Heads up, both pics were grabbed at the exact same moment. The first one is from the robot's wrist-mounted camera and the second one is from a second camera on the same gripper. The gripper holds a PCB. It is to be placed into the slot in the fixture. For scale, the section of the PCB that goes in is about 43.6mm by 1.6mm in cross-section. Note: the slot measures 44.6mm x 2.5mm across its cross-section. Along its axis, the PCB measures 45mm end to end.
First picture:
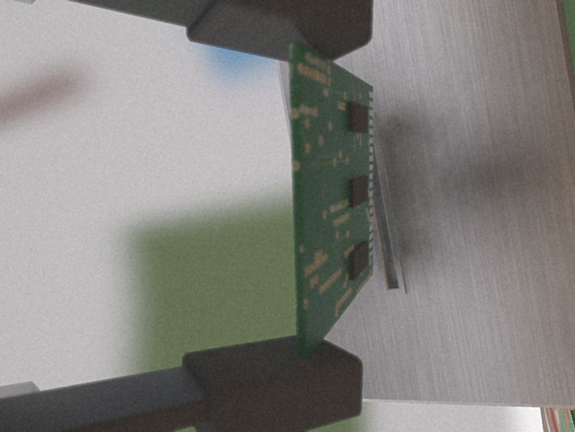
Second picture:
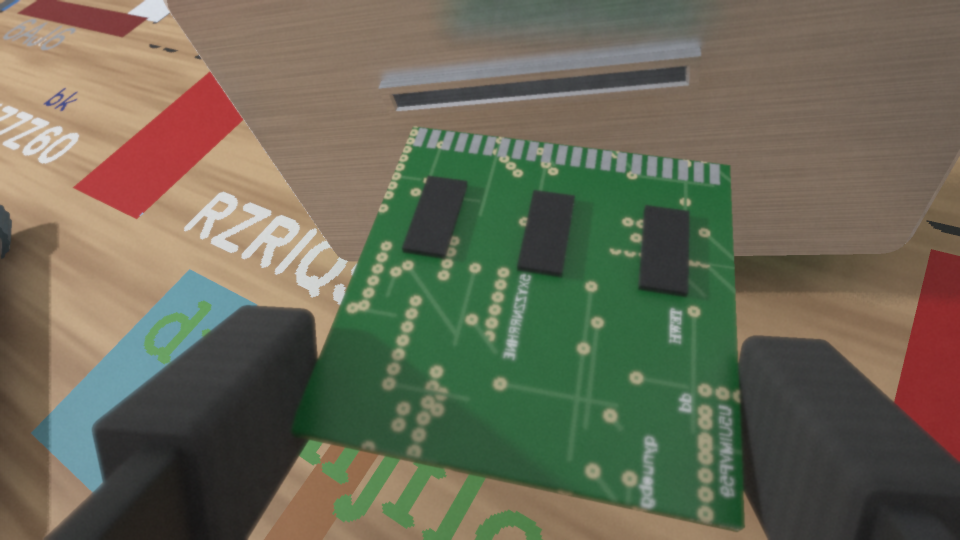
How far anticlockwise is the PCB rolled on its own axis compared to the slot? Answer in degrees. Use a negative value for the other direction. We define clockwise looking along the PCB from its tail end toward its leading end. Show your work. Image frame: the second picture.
Across its leading end, its midline runs from (416, 129) to (726, 167)
Matched to the slot, that would run from (422, 150) to (732, 145)
So it's rolled about 11° clockwise
Answer: -11
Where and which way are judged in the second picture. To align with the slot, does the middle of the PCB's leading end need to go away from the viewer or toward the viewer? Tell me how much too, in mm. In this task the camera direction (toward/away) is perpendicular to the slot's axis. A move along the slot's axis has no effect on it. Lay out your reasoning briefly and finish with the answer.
The second picture: leading end at (564, 148), slot at (530, 90)
The first picture: leading end at (369, 183), slot at (378, 205)
Let g be the gap along the axis, d the offset away from the second picture's camera, and s the offset to the right in the second picture
s ≈ 5.8 mm
In the second picture it looks 7.1 mm out along the axis: 0.61 g + 0.79 d - 0.04 s = 7.1
In the first picture it looks 0.7 mm out along the axis: 0.22 g - 0.93 d - 0.3 s = 0.7
Solving: g = 11.8 mm, d = 0.2 mm
Answer: Toward, 0.2 mm
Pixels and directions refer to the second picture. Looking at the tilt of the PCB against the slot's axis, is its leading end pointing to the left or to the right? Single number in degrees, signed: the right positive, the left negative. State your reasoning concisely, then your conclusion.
Leading end at (564, 148)
30 mm back along its center line: (529, 338)
If it were straight, that would be at (548, 338)
The difference has a component of 19.2 px to the left
At about 9.18 px/mm, that's 19.2 / 9.18 = 2.1 mm
Its tail end leans asin(2.1 / 30) = 4° that way, so its leading end points to the right
Answer: 4
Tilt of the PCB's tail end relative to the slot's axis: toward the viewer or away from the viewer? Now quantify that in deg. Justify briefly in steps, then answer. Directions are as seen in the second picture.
If it were straight, the PCB would be seen about 43° from end-on
It's seen about 44° from end-on
Its tail end leans 44 - 43 = 1° away from the viewer, so its leading end points toward the viewer
Answer: Away, 1°
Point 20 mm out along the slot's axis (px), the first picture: (359, 210)
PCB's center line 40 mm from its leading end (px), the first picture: (311, 204)
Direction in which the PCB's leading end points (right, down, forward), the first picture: [0.39, -0.15, 0.91]
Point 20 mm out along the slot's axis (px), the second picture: (516, 186)
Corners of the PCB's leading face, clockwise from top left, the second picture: (415, 125), (727, 163), (724, 172), (416, 133)
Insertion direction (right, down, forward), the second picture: [0.14, -0.80, 0.58]
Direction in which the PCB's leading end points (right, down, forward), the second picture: [0.21, -0.81, 0.55]
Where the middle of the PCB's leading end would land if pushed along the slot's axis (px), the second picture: (569, 94)
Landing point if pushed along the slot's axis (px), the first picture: (380, 182)
